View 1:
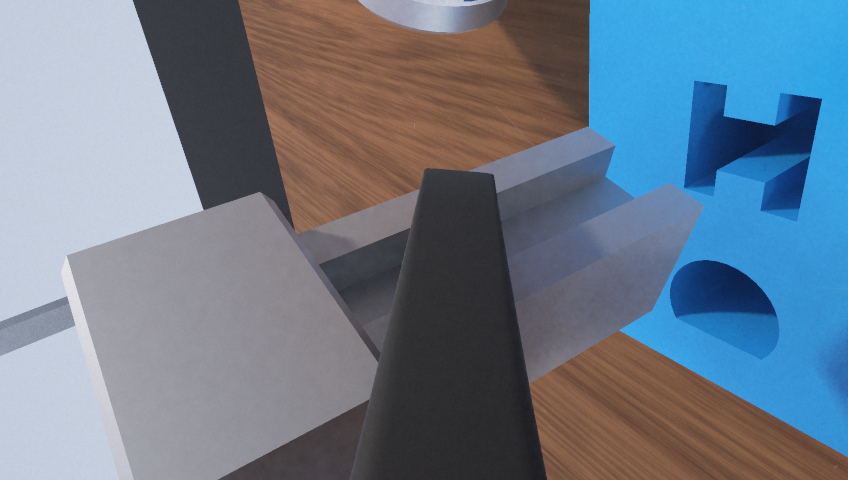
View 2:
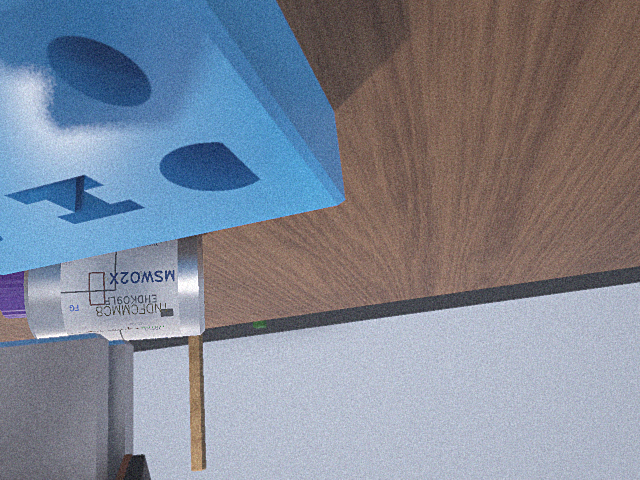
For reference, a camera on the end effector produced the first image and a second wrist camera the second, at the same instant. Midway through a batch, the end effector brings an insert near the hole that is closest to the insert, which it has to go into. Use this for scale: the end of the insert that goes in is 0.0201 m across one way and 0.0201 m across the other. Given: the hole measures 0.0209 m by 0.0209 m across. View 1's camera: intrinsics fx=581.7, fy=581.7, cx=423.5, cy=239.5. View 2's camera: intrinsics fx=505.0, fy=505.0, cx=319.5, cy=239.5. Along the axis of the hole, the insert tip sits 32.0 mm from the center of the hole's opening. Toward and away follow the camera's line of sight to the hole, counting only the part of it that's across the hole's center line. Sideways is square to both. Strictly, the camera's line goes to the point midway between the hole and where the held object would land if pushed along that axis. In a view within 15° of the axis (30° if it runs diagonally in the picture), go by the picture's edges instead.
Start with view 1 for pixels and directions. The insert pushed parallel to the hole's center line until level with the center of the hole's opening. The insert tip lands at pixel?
(749, 150)

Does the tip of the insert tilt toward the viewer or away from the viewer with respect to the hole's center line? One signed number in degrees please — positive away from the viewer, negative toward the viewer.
-1

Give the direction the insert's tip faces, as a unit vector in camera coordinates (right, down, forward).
[0.84, -0.35, 0.42]

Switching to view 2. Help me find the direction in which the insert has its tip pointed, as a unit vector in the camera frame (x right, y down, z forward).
[-0.10, -0.96, 0.27]

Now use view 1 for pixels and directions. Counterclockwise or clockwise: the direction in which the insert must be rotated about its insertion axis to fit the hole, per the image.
counterclockwise

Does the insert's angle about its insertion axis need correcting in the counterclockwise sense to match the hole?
Yes.

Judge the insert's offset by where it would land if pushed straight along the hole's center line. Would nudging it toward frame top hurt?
No

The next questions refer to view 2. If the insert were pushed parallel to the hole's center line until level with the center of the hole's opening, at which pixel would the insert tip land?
(75, 200)

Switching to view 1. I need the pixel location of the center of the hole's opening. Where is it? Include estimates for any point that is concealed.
(744, 149)

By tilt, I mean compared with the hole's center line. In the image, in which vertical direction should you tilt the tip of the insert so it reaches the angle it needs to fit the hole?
Up

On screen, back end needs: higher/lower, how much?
Lower, 2°

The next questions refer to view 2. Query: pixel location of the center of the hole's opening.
(79, 202)

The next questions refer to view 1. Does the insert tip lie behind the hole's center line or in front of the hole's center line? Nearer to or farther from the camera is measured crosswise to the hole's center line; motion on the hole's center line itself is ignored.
In front

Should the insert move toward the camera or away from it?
away

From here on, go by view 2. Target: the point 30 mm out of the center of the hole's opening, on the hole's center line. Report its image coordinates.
(72, 332)

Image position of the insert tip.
(68, 341)

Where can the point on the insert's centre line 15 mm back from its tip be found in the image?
(66, 416)

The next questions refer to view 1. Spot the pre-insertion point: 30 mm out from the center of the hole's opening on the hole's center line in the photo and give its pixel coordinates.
(629, 210)

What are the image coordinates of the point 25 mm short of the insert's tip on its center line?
(490, 281)

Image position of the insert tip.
(626, 216)

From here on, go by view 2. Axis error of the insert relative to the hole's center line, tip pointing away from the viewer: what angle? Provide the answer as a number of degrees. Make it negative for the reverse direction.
-2

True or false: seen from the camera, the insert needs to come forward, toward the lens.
False

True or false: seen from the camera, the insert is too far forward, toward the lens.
True

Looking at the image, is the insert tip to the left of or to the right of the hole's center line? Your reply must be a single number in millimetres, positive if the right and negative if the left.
-0.7

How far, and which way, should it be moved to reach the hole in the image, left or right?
0.7 mm right
